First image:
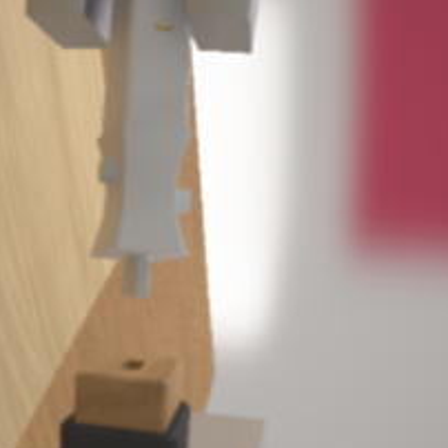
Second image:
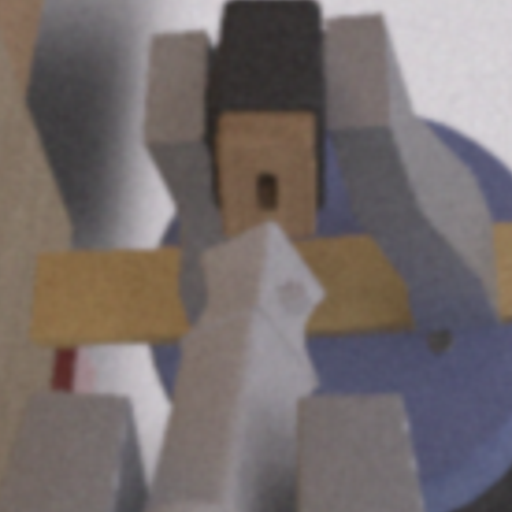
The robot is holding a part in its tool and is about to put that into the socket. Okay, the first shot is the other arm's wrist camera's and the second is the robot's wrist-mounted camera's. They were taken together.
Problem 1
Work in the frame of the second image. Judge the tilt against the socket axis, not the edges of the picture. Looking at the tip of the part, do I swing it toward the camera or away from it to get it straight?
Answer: Toward
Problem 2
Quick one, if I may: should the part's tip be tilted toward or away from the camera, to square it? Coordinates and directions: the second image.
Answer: Toward
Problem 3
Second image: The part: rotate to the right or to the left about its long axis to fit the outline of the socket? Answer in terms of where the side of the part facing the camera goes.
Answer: Right
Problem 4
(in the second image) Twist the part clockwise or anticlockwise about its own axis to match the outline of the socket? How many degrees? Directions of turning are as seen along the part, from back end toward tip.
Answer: Clockwise, 30°
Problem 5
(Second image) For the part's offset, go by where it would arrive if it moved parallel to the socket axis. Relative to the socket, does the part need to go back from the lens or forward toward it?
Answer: Forward toward the lens, 1.4 mm.
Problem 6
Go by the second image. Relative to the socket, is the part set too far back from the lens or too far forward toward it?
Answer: Too far back from the lens, 1.4 mm.
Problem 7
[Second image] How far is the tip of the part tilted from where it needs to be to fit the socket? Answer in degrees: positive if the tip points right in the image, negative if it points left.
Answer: +4°
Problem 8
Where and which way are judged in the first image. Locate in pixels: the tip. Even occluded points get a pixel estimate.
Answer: (134, 297)
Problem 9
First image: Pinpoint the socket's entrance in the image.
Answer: (132, 364)
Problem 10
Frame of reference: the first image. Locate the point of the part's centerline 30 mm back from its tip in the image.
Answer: (147, 53)
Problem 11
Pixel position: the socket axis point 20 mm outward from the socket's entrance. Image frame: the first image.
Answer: (143, 194)
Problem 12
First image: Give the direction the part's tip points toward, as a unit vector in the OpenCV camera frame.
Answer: [-0.03, 0.98, -0.18]
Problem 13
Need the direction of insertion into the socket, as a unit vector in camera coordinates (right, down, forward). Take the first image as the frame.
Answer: [-0.07, 1.00, -0.02]
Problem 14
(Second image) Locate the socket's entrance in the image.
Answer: (267, 192)
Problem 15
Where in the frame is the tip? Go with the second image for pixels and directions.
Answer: (265, 251)
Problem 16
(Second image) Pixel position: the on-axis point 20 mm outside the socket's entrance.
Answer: (262, 320)
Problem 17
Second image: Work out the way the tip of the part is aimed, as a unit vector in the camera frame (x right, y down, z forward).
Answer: [0.05, -0.31, 0.95]
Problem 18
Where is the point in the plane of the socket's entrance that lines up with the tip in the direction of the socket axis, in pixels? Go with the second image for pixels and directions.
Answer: (267, 203)
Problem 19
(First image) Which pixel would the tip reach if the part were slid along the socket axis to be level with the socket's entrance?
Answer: (130, 367)
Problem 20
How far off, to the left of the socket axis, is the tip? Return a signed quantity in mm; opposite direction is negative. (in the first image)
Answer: 0.2
